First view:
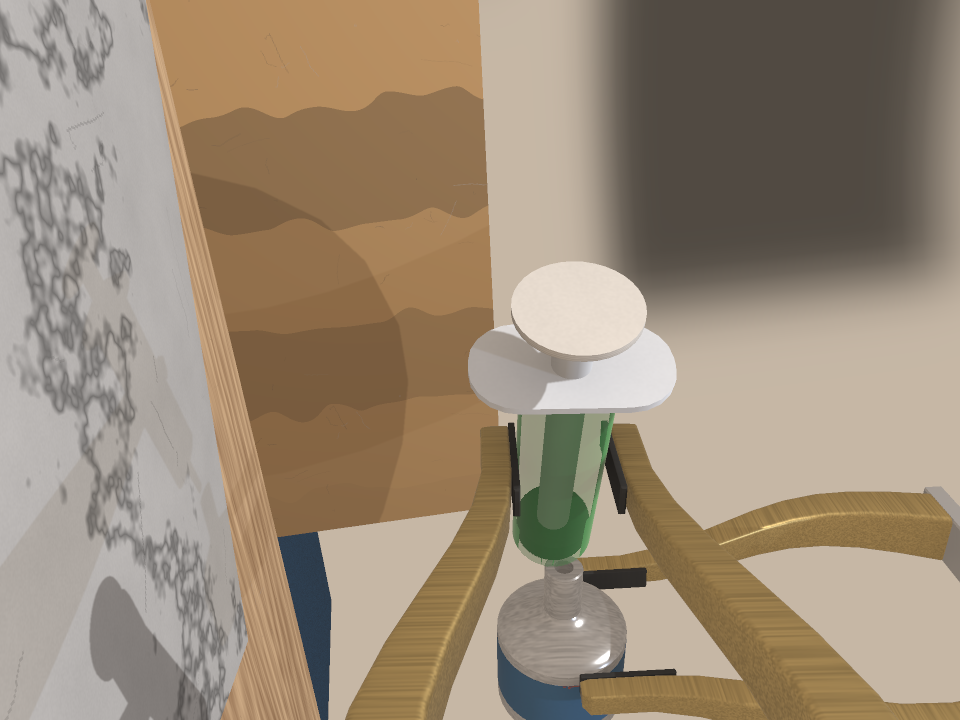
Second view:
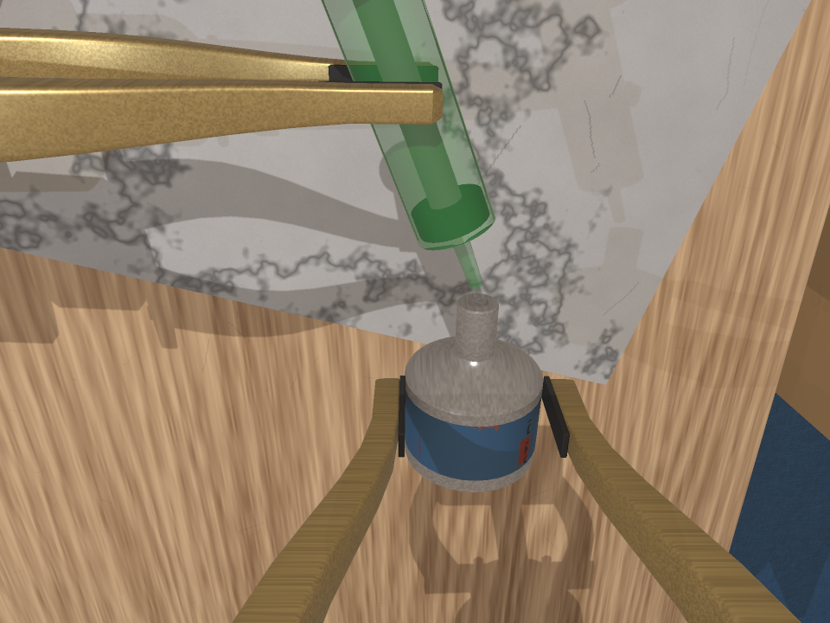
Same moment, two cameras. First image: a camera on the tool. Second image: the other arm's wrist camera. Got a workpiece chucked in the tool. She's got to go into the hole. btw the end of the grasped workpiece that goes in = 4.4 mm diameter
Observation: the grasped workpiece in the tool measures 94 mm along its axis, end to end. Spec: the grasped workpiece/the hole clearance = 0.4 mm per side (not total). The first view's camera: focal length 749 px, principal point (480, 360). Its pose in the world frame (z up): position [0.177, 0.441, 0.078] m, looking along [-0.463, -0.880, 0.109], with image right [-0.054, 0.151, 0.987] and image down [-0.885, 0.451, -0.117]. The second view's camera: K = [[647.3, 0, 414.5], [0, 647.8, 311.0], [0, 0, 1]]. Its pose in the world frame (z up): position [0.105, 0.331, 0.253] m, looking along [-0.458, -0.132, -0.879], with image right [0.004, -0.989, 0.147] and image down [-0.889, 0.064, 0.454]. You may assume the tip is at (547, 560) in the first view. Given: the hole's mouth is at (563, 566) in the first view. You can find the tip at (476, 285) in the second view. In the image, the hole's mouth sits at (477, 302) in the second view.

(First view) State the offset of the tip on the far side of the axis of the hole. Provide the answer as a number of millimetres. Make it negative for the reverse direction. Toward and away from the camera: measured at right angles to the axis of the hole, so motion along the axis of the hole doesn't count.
-0.6
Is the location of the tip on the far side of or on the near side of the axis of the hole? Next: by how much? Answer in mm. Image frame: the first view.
Near side, 0.6 mm
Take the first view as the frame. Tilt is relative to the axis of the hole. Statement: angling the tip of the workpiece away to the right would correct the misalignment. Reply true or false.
true
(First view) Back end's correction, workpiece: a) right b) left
b
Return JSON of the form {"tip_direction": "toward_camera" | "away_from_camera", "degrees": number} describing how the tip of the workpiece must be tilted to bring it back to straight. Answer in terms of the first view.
{"tip_direction": "toward_camera", "degrees": 21}
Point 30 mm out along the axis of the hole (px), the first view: (567, 474)
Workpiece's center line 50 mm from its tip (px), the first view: (560, 451)
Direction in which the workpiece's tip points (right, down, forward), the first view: [0.01, 0.67, 0.74]
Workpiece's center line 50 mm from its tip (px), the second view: (405, 89)
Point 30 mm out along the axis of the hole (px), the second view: (485, 183)
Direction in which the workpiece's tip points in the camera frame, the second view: [0.35, 0.81, 0.46]
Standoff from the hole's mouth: 2.4 mm
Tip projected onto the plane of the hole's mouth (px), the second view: (476, 293)
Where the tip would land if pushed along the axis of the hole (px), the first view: (547, 567)
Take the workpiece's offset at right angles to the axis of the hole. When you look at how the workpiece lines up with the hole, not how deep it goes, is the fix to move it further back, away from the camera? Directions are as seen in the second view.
No
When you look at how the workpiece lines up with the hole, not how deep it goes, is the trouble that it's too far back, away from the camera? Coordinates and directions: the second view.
Yes
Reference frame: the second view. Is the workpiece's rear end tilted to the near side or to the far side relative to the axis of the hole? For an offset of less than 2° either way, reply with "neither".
Near side
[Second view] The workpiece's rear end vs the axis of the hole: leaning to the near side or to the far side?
Near side
